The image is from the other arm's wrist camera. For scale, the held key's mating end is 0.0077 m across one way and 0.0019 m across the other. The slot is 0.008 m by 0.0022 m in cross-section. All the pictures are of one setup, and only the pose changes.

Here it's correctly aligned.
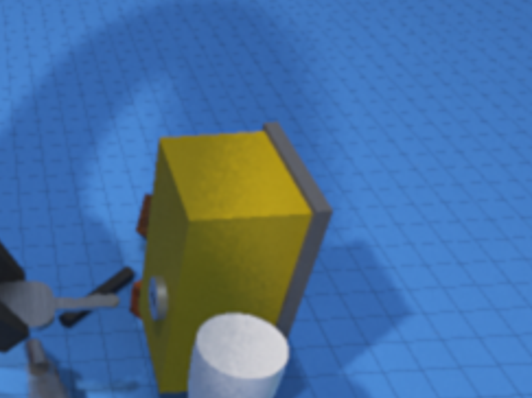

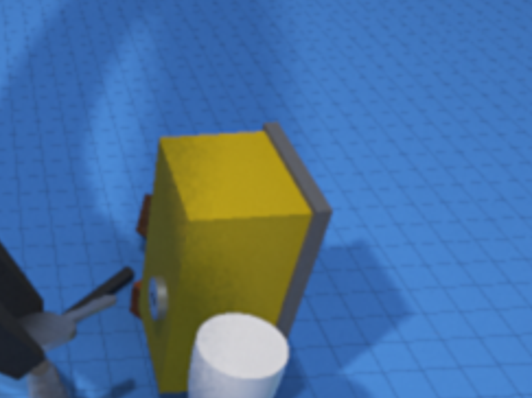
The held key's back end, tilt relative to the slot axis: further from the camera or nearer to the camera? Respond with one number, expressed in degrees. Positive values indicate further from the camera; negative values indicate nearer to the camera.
-29
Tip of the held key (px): (114, 297)
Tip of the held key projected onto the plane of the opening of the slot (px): (152, 295)

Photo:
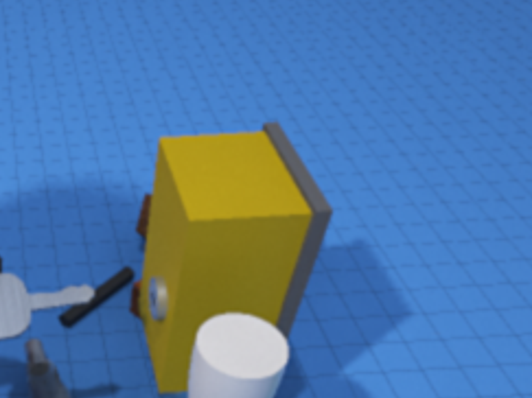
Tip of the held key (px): (93, 292)
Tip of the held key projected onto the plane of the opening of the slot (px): (156, 288)

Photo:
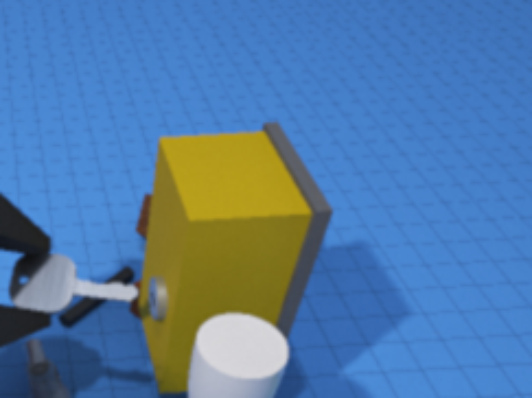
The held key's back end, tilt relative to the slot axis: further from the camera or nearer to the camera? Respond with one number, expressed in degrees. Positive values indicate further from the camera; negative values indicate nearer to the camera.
+12
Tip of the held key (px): (137, 293)
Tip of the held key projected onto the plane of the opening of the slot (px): (151, 293)

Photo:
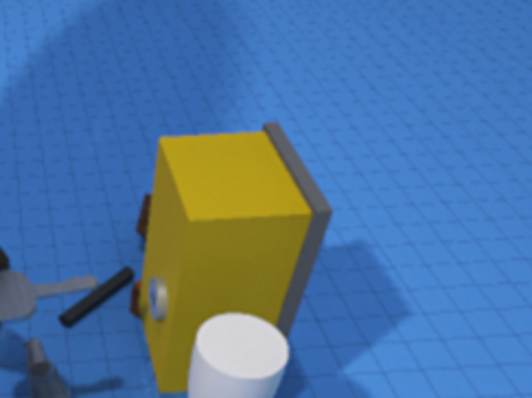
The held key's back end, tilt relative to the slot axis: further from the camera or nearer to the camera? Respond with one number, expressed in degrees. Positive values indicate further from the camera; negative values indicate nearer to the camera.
-8
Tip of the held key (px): (97, 281)
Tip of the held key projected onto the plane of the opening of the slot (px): (155, 277)

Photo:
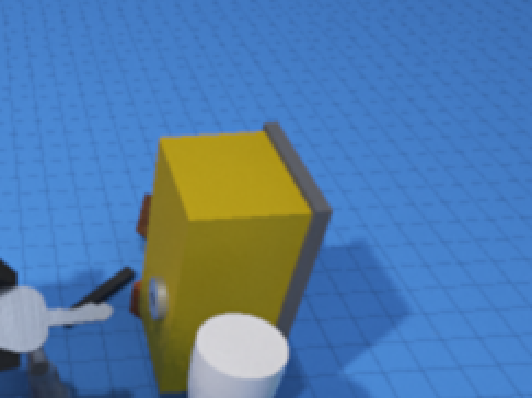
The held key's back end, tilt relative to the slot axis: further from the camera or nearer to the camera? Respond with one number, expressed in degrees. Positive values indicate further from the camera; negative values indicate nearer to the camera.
-2
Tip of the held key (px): (112, 310)
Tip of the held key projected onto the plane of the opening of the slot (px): (155, 307)
